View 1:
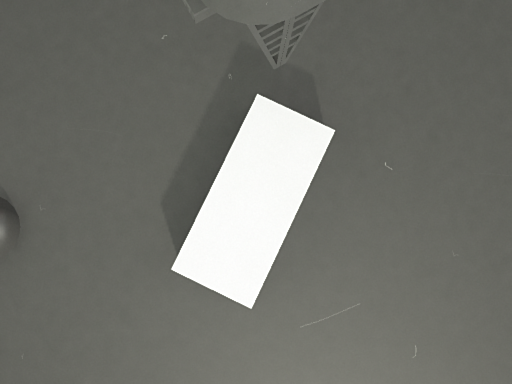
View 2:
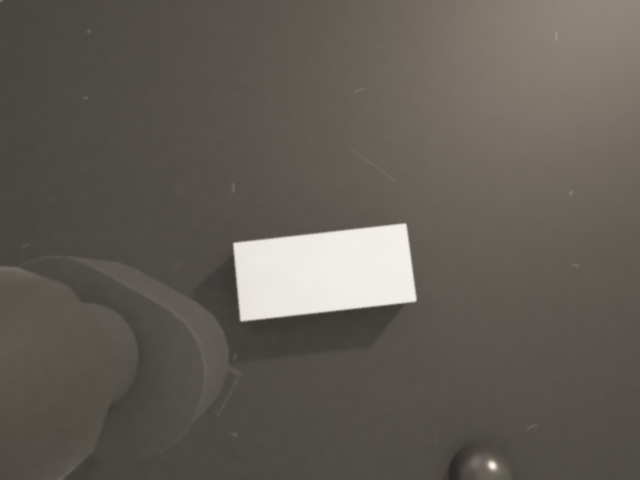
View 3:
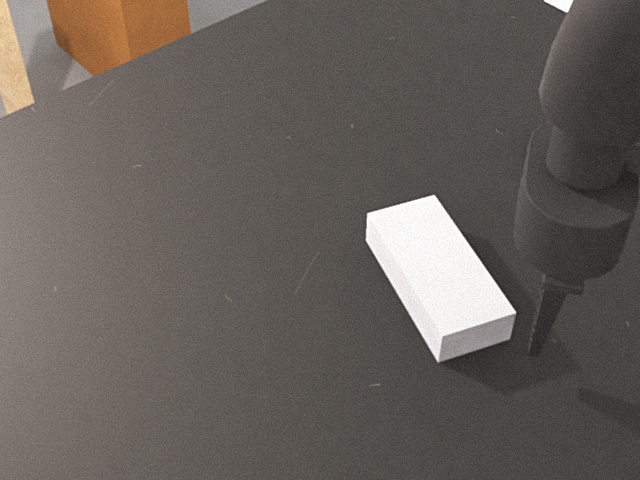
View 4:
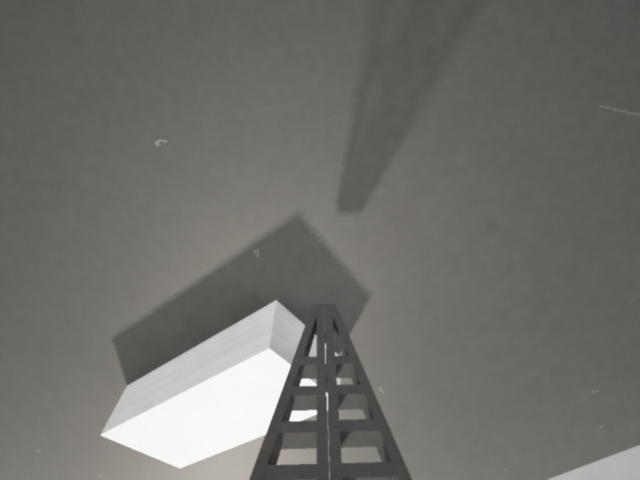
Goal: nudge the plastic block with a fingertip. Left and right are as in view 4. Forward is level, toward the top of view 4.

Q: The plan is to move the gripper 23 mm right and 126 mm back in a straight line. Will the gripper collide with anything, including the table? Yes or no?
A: Yes
